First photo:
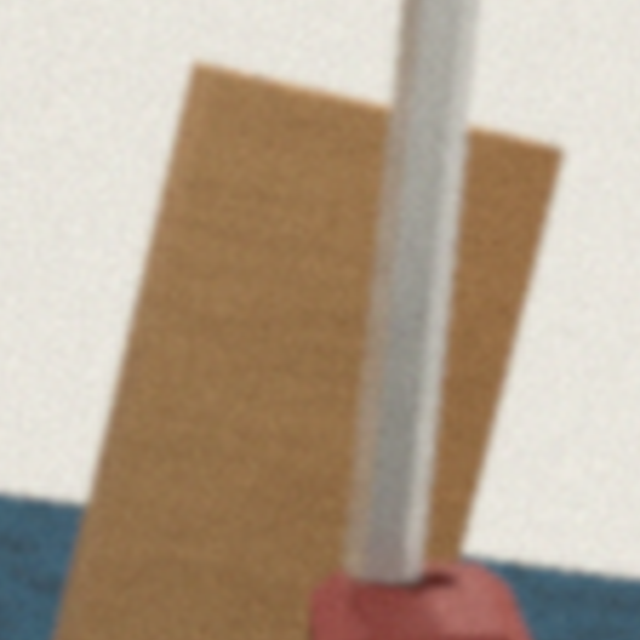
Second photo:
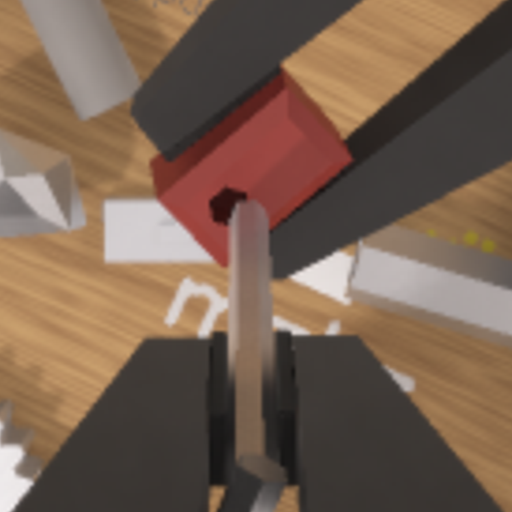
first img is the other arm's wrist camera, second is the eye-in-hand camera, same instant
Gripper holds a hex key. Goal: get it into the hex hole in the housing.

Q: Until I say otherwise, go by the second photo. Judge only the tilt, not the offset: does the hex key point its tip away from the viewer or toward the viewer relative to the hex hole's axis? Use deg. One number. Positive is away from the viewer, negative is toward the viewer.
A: 5
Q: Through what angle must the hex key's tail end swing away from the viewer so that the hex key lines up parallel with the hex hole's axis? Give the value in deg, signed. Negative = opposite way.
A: 5
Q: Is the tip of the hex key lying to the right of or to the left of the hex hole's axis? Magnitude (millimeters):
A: 2 mm right
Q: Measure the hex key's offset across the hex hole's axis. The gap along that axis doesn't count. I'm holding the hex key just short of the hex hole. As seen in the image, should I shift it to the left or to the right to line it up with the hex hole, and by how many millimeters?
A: To the left, 2 mm
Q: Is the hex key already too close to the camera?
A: No
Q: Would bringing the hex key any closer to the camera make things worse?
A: No
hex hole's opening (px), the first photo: (418, 580)
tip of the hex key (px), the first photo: (381, 579)
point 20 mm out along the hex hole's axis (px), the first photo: (415, 253)
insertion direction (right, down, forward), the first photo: [0.01, 0.99, 0.16]
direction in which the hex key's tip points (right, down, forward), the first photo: [-0.10, 0.99, 0.10]
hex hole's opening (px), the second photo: (229, 207)
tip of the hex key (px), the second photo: (248, 216)
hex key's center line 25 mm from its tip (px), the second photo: (250, 291)
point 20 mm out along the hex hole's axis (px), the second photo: (249, 273)
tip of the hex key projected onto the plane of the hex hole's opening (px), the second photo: (248, 214)
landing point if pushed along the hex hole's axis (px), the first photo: (381, 585)
